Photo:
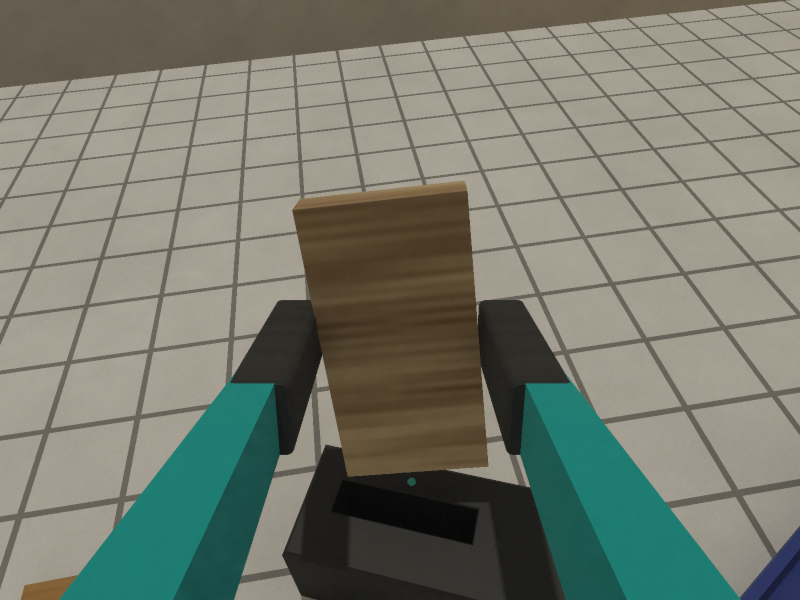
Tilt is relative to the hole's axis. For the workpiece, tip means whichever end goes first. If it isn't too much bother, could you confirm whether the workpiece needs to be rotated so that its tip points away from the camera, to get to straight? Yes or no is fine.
Yes
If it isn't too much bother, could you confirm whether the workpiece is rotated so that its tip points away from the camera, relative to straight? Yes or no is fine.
No
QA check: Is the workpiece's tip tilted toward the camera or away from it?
The tip is tilted 20° toward the camera.
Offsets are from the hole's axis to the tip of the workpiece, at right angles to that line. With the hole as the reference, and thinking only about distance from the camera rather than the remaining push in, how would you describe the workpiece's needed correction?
Closer to the camera
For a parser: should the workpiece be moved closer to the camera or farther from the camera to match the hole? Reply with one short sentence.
It should be moved closer to the camera.
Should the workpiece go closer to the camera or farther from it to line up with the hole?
Closer
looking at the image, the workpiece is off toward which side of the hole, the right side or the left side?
the right side
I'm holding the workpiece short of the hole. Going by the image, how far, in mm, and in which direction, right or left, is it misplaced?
4.0 mm, right
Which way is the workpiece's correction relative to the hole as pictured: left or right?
Left
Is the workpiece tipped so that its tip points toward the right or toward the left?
Its tip points toward the right.
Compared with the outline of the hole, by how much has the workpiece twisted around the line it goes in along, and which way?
Anticlockwise, 14°.
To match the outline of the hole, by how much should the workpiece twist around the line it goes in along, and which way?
Clockwise, 14°.
